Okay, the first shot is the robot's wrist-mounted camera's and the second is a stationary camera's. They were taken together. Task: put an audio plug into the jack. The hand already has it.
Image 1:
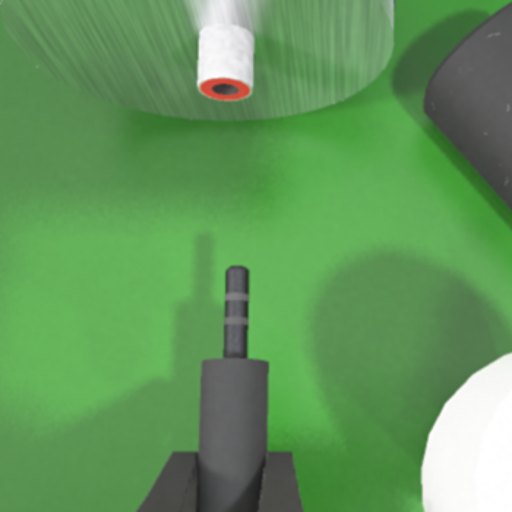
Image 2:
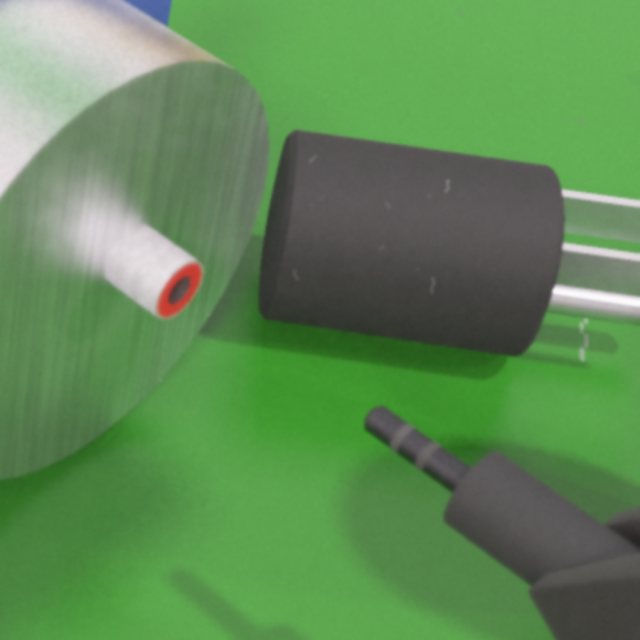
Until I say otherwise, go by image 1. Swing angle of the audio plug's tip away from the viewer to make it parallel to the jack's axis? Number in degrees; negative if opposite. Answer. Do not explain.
0
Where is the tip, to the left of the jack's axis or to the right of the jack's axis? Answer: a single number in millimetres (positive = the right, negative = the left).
3
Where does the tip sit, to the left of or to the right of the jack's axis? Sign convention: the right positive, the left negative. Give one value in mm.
3
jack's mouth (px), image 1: (225, 89)
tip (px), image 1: (237, 267)
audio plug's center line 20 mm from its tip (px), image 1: (234, 404)
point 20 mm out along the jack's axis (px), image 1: (221, 215)
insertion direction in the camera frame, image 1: [0.00, -0.98, 0.20]
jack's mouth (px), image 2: (179, 290)
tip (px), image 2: (370, 415)
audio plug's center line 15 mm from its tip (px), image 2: (479, 493)
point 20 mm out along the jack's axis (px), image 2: (306, 381)
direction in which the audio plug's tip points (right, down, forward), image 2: [-0.67, -0.53, 0.52]
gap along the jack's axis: 28 mm
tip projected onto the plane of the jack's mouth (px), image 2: (192, 288)
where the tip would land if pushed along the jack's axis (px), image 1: (242, 92)
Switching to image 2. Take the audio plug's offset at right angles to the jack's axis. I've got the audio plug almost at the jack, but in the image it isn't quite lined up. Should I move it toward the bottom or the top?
bottom
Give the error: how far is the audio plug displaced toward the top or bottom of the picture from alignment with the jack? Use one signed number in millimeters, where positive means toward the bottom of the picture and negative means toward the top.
-1 mm
